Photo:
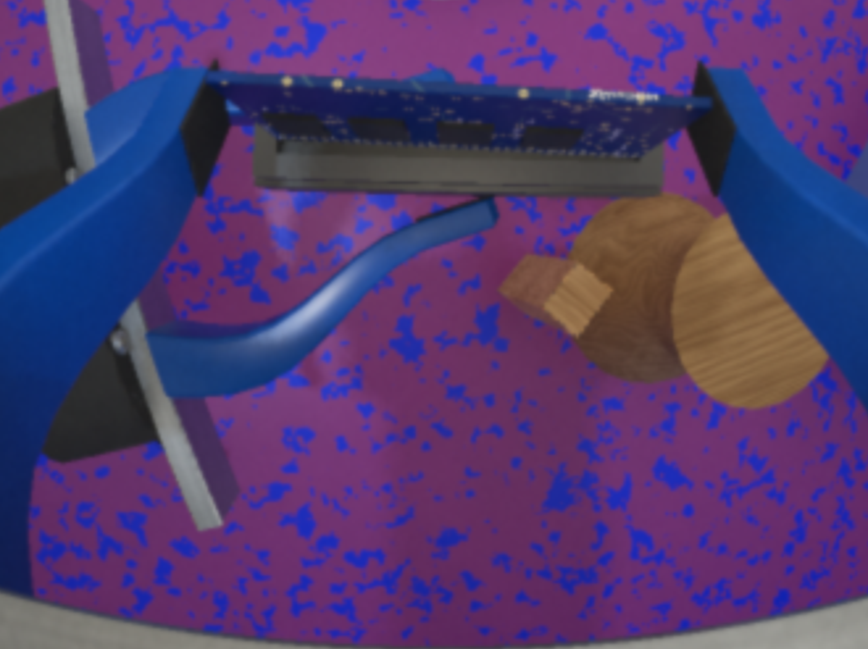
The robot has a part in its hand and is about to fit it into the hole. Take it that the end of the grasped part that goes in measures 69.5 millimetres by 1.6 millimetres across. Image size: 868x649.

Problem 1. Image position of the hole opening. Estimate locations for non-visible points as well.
(458, 150)

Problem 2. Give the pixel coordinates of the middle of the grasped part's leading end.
(457, 144)

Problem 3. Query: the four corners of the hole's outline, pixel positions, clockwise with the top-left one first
(276, 137), (641, 145), (641, 161), (275, 153)

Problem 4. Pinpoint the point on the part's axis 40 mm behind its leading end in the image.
(457, 92)

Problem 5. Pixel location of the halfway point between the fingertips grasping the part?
(457, 92)

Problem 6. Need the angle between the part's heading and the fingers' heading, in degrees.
47°

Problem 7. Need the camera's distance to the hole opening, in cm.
14.1 cm

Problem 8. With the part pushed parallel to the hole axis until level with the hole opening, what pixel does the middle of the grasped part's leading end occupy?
(457, 146)

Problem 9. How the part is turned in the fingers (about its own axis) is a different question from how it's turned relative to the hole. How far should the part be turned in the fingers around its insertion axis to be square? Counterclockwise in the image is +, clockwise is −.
3°

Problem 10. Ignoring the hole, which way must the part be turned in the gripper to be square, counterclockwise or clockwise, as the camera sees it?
It must be turned counterclockwise in the gripper.

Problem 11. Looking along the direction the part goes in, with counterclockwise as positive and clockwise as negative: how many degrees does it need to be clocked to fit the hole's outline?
2°

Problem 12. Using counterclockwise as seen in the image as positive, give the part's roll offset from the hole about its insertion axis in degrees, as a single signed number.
-2

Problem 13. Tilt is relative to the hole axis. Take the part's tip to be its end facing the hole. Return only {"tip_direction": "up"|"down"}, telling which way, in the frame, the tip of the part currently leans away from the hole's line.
{"tip_direction": "down"}

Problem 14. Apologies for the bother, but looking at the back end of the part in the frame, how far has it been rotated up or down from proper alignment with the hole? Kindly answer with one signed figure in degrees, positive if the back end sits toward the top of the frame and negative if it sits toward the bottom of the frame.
+4°
